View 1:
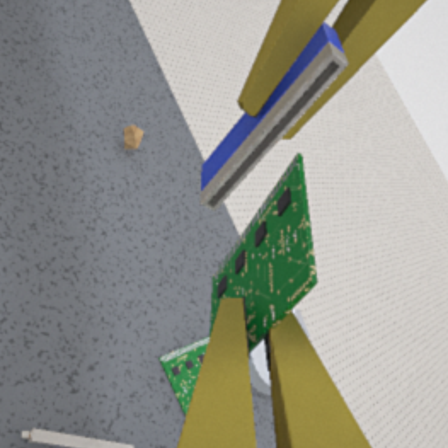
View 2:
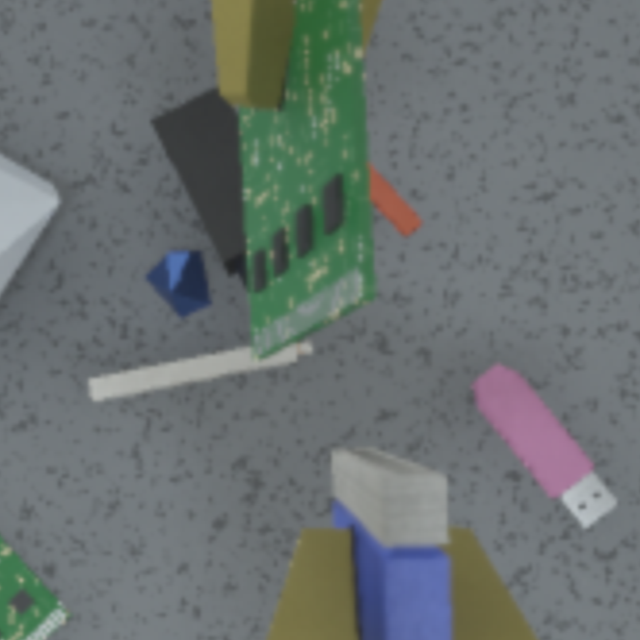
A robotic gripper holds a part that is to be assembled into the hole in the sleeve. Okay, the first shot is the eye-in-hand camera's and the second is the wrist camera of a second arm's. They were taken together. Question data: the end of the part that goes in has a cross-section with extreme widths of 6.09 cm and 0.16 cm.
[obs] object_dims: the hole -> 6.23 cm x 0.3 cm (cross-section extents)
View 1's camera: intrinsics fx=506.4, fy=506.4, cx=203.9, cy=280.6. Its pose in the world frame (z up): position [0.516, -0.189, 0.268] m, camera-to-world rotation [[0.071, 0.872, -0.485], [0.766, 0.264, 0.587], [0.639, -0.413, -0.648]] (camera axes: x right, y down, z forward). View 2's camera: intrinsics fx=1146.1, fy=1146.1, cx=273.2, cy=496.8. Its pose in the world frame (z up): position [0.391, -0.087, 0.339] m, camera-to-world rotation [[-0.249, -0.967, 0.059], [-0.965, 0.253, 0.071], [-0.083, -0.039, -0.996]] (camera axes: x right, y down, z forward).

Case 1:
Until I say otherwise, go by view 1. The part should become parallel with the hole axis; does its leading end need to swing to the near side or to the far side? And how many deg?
far side, 3 deg

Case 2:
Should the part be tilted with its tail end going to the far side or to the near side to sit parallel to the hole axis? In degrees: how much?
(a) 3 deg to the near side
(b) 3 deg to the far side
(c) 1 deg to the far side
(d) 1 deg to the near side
a

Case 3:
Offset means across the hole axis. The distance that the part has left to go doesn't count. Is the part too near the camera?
No

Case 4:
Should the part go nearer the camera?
Yes

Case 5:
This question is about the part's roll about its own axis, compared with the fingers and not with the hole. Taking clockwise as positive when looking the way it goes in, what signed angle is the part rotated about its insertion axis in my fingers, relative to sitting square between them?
24°

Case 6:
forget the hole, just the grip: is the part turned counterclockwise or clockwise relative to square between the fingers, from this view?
clockwise

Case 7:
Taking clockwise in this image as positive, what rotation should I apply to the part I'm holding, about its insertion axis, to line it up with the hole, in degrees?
+12°

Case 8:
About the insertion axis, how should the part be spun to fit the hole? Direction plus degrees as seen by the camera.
CW 12°

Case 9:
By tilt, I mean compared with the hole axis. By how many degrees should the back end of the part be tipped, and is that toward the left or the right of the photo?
2°, toward the right.

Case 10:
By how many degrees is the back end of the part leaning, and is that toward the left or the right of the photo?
2°, toward the left.

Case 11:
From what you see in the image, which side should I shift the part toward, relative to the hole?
The right

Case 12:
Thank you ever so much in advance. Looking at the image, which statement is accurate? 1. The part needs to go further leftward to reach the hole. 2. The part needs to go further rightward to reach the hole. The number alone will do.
2

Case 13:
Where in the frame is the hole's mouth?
[265, 142]

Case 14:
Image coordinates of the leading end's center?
[251, 223]

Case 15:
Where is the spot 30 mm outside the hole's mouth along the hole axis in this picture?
[272, 201]

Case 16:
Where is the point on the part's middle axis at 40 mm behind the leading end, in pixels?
[253, 325]

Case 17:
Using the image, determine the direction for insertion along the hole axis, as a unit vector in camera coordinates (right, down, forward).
[0.02, -0.73, 0.68]

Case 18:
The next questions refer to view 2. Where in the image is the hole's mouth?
[376, 458]

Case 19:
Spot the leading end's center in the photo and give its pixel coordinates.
[303, 336]

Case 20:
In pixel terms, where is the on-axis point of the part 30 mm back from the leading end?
[291, 122]

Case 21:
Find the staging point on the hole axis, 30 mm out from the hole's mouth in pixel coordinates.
[367, 217]

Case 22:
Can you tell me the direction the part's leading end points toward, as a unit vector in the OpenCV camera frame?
[0.06, 1.00, 0.01]

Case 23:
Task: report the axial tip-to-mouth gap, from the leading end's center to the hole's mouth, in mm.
17 mm

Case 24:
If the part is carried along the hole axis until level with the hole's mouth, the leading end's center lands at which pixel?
[307, 454]

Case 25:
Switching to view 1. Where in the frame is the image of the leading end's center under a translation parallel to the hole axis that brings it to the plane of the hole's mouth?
[249, 191]
